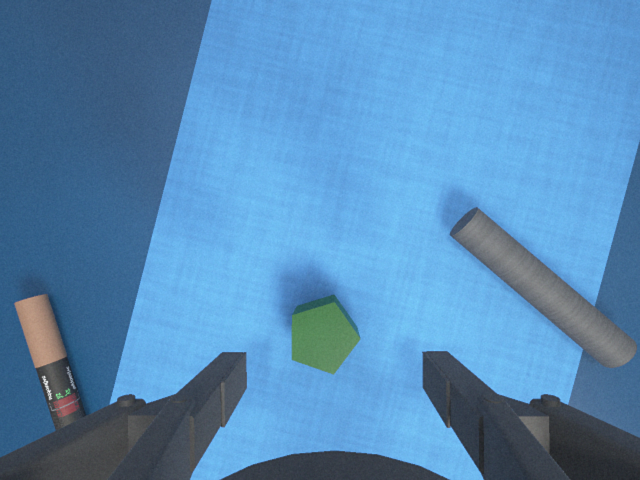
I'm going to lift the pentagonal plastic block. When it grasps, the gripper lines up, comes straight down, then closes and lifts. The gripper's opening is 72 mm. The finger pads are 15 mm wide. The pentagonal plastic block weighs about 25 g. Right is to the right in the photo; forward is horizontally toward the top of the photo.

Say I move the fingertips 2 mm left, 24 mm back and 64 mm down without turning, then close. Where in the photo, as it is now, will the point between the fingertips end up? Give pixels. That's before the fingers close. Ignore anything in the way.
(329, 372)

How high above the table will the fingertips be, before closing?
9 mm

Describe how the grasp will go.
It slips out as the fingers close.
